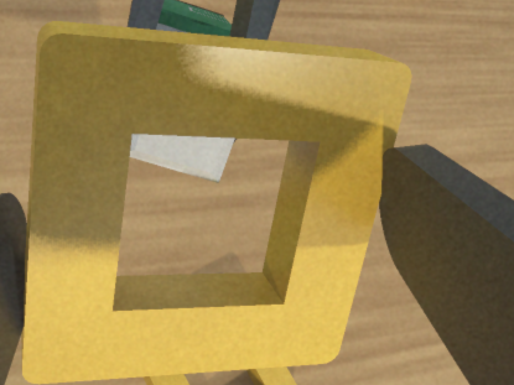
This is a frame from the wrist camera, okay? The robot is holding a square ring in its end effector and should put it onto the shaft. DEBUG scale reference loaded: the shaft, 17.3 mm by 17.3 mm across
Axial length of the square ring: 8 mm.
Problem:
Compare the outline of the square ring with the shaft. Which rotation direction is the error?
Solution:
Counterclockwise

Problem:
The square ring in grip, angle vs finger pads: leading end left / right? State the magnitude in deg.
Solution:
Left, 13°

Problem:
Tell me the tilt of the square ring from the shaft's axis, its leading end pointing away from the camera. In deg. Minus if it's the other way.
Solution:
-6

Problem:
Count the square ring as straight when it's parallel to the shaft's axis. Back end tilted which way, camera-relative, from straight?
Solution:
Away from the camera.

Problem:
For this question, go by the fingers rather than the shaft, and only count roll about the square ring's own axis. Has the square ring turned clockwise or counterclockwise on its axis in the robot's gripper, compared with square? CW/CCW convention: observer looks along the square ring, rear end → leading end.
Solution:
Clockwise

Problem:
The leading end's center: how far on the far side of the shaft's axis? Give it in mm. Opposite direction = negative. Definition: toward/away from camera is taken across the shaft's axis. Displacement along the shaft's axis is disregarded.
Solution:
6.3

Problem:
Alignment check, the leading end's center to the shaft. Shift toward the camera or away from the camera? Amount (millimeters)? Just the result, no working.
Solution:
Toward, 6.3 mm

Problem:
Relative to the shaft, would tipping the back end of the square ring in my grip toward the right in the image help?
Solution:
No

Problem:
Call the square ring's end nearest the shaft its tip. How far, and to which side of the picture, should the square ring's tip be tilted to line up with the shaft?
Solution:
13° to the right
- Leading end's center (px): (197, 199)
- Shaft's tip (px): (186, 124)
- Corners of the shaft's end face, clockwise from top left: (159, 72), (239, 98), (212, 173), (134, 150)
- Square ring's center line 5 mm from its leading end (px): (208, 215)
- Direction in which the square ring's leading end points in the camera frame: [-0.25, -0.35, 0.90]
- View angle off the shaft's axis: 16°
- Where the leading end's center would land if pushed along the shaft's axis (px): (192, 161)
